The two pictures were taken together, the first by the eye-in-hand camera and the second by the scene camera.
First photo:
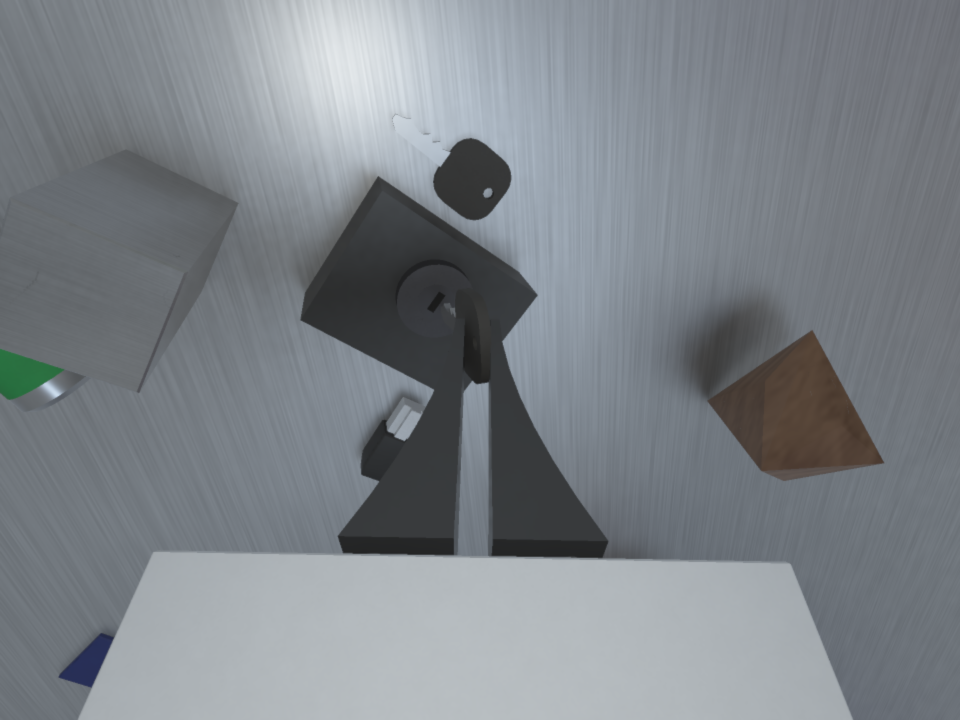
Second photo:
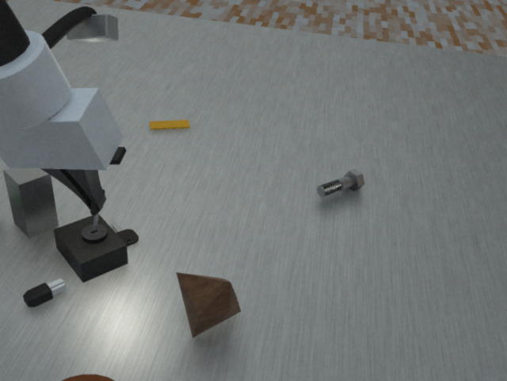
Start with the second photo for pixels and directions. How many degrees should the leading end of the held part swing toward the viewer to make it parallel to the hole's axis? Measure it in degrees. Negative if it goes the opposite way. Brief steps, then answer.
If it were straight, the held part would be seen about 51° from end-on
It's seen about 57° from end-on
Its back end leans 57 - 51 = 6° away from the viewer, so its leading end points toward the viewer
Answer: -6

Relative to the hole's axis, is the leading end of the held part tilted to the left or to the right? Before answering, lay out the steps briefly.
Leading end at (95, 230)
20 mm back along its center line: (96, 214)
If it were straight, that would be at (93, 215)
The difference has a component of 3.3 px to the right
At about 0.99 px/mm, that's 3.3 / 0.99 = 3.3 mm
Its back end leans asin(3.3 / 20) = 9° that way, so its leading end points to the left
Answer: left

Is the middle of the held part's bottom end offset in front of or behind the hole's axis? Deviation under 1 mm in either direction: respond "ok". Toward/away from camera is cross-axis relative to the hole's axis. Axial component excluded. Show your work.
The second photo: leading end at (95, 230), hole at (94, 231)
The first photo: leading end at (443, 309), hole at (436, 302)
Let g be the gap along the axis, d the offset away from the second photo's camera, and s the offset to the right in the second photo
s ≈ 1.1 mm
In the second photo it looks 1.0 mm out along the axis: 0.78 g + 0.63 d = 1.0
In the first photo it looks 3.1 mm out along the axis: 0.4 g - 0.89 d - 0.22 s = 3.1
Solving: g = 3.2 mm, d = -2.3 mm
Answer: in front

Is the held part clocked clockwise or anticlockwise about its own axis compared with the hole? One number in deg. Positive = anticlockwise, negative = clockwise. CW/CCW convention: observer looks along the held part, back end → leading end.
37

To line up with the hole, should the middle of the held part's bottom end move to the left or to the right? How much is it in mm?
1.1 mm left

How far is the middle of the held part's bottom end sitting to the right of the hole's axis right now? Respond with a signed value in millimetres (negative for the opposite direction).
1.1
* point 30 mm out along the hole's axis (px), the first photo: (450, 339)
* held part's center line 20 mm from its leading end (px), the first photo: (458, 322)
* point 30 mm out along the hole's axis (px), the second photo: (91, 209)
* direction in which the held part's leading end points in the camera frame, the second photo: [-0.20, 0.88, 0.44]
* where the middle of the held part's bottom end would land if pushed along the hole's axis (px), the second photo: (95, 232)
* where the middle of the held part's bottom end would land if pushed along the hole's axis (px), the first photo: (442, 305)

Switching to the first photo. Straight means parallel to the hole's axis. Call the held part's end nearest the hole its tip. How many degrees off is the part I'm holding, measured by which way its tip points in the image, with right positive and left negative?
-8°

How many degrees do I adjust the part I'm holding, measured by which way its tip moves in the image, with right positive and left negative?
8°

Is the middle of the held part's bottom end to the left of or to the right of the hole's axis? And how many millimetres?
1.6 mm right

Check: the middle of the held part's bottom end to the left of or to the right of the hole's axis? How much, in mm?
1.6 mm right
